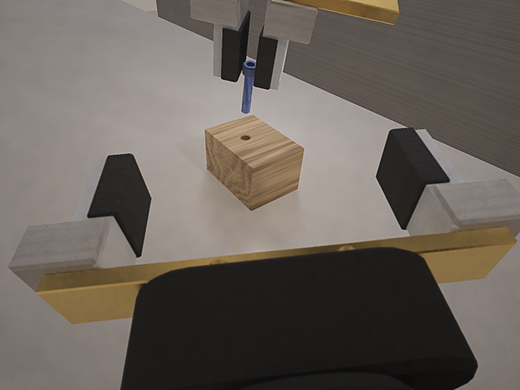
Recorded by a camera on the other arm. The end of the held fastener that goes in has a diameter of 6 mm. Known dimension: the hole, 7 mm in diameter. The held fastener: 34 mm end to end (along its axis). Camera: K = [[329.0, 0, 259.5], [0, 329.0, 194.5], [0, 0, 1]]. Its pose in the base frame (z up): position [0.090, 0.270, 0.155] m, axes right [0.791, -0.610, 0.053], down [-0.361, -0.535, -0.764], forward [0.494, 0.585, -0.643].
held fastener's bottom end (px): x=245, y=111
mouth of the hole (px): x=245, y=137
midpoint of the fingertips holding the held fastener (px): x=249, y=72
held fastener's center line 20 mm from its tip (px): x=248, y=85
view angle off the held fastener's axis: 51°
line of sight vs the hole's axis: 60°
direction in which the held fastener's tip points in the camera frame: [-0.12, 0.59, 0.80]
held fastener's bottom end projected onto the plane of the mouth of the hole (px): x=244, y=137
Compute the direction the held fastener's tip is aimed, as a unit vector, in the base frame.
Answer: [0.08, 0.22, -0.97]
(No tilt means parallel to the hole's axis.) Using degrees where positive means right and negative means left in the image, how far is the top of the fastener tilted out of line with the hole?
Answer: 4°
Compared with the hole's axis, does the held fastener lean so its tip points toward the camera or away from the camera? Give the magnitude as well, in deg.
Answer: 13° away
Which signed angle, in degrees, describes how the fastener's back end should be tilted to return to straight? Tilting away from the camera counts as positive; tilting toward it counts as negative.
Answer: +13°
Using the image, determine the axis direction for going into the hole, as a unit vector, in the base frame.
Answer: [0.00, 0.00, -1.00]
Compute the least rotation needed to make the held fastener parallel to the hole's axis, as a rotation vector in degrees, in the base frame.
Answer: [-13, 5, 0]
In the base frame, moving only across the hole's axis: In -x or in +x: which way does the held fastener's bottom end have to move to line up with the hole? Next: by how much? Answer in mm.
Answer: 0.2 mm +x
